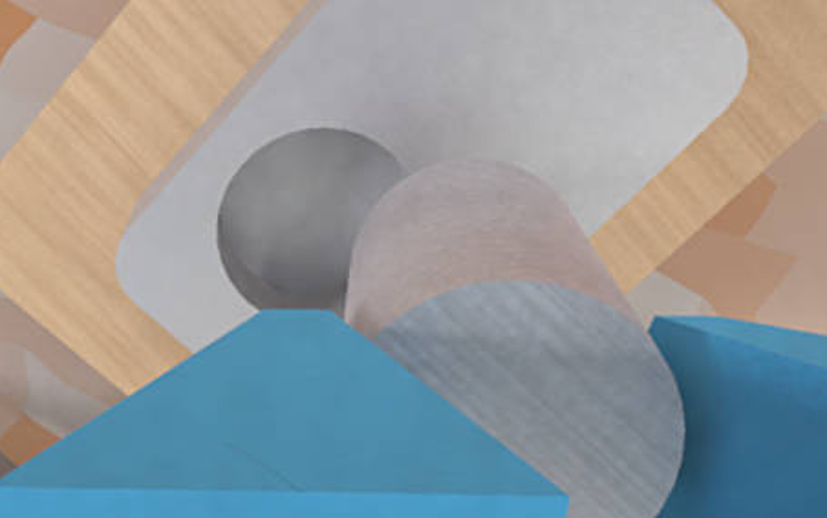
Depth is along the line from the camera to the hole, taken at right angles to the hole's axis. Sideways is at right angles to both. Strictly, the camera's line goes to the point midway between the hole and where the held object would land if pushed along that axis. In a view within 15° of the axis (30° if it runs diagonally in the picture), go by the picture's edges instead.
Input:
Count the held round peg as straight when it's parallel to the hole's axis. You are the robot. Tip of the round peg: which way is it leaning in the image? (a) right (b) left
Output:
a
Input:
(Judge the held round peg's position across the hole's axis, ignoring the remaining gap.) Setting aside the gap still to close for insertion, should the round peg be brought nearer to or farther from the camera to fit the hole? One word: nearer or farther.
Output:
nearer
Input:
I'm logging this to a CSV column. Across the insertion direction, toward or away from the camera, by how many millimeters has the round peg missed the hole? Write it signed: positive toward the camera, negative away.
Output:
-7.8
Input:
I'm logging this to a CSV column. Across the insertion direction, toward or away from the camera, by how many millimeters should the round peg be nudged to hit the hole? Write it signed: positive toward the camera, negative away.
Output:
7.8
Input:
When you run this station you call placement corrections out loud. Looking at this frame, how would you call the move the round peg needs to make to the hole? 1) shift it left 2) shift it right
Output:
1
